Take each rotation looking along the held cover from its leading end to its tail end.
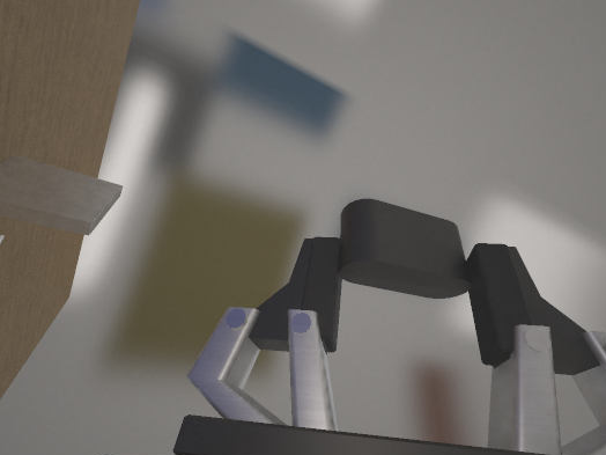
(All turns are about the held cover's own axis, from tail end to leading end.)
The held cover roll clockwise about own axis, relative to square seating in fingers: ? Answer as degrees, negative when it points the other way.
-26
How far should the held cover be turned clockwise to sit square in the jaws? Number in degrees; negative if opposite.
+26
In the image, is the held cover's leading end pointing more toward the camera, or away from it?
Away
